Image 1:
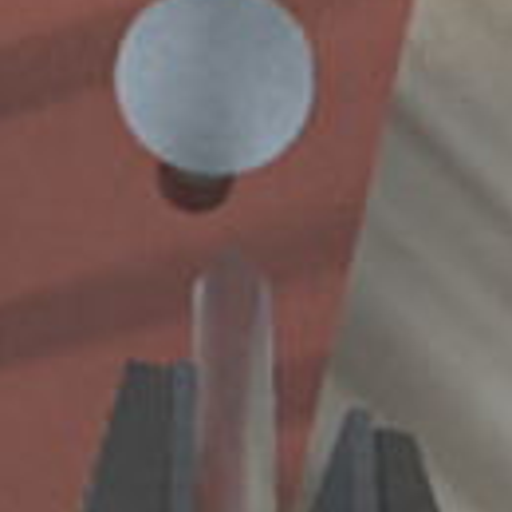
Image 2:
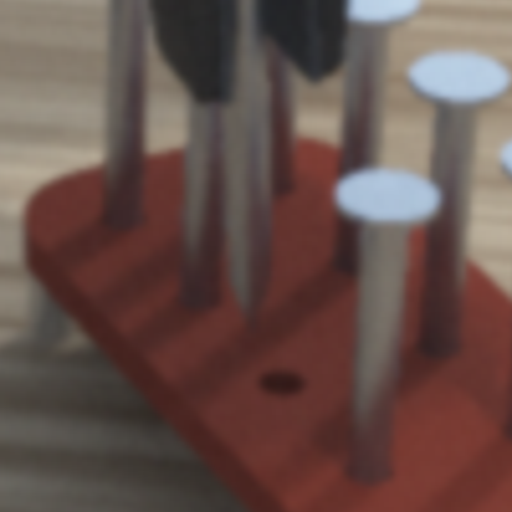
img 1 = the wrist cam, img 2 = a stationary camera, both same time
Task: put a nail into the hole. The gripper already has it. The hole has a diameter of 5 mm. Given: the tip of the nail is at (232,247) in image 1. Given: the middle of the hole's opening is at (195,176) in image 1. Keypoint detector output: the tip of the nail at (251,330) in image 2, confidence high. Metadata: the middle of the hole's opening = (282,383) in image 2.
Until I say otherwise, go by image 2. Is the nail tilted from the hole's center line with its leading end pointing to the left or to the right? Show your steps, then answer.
Leading end at (251,330)
30 mm back along its center line: (244,75)
If it were straight, that would be at (265,72)
The difference has a component of 20.6 px to the left
At about 10.02 px/mm, that's 20.6 / 10.02 = 2.1 mm
Its tail end leans asin(2.1 / 30) = 4° that way, so its leading end points to the right
Answer: Right
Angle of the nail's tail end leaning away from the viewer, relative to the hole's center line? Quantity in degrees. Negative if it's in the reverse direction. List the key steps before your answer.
Leading end at (251,330)
30 mm back along its center line: (244,75)
If it were straight, that would be at (265,72)
The difference has a component of 3.5 px toward the viewer
At about 4.74 px/mm, that's 3.5 / 4.74 = 0.7 mm
Its tail end leans asin(0.7 / 30) = 1° that way, so its leading end points away from the viewer
Answer: -1
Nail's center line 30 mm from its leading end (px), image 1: (231,488)
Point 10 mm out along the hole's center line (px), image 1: (182,240)
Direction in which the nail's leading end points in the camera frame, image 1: [0.00, -0.50, 0.86]
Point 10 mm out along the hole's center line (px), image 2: (287,300)
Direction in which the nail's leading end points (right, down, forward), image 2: [0.03, 0.80, 0.61]
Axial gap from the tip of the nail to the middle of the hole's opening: 6.3 mm
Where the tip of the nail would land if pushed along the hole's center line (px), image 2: (249,382)
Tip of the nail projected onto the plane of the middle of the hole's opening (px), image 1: (239,207)
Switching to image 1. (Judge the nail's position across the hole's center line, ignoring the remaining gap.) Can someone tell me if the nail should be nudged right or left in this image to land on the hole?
It should be nudged left.
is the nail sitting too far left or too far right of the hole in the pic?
too far right
